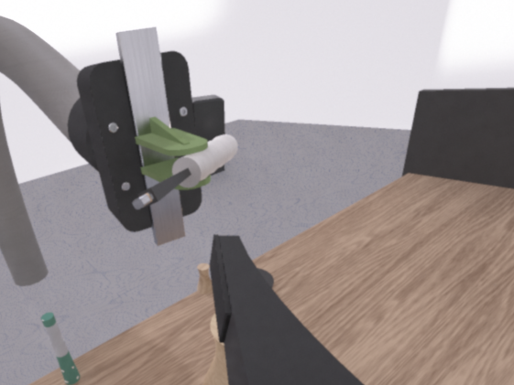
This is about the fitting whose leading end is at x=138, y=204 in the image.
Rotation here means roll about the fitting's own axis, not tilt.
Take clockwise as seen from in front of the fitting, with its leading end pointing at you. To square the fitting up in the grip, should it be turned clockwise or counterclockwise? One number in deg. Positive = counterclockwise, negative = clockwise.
-25

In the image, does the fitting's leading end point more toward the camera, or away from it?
toward

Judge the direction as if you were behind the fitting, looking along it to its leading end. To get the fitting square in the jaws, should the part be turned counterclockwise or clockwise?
counterclockwise

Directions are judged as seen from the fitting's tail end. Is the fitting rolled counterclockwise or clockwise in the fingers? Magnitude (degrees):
clockwise, 25°
